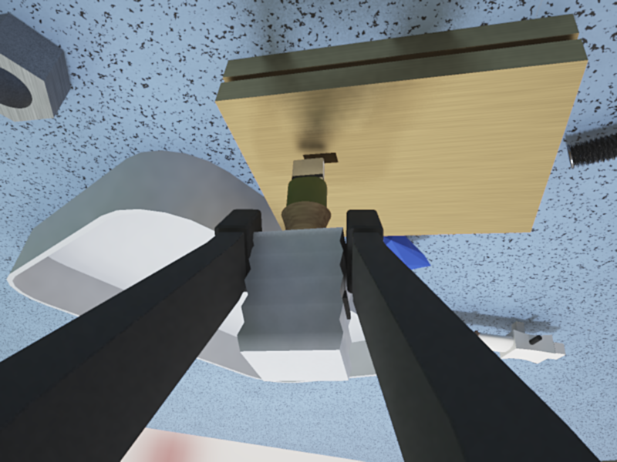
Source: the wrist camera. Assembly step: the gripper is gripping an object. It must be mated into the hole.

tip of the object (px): [309, 162]
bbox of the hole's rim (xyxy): [302, 152, 338, 164]
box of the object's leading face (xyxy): [294, 157, 324, 167]
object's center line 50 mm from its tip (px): [300, 324]
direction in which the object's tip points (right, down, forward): [0.04, -0.82, 0.57]
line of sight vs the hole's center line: 49°
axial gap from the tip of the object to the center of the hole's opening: 2.9 mm
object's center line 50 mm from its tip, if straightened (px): [284, 327]
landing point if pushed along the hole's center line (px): [310, 155]

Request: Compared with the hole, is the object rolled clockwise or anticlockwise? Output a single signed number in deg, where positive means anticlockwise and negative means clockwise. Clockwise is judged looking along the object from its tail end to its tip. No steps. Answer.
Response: -4

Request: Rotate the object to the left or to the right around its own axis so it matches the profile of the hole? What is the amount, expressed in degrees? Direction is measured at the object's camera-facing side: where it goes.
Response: left, 4°

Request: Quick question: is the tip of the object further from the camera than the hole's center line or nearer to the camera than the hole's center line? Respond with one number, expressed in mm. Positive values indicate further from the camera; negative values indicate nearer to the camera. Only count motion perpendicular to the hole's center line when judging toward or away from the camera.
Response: -0.8

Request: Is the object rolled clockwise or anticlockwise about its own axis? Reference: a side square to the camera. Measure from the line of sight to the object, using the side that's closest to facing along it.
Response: anticlockwise

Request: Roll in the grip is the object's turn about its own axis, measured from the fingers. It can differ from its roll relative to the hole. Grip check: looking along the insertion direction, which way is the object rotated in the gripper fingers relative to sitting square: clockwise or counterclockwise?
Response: Counterclockwise

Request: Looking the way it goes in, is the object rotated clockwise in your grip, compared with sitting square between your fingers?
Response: No

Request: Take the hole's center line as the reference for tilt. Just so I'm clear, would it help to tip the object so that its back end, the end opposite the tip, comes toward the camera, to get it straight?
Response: No

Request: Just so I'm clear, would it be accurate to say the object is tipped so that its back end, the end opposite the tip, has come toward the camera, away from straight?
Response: Yes

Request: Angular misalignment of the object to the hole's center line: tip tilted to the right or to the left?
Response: left

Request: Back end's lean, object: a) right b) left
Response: a
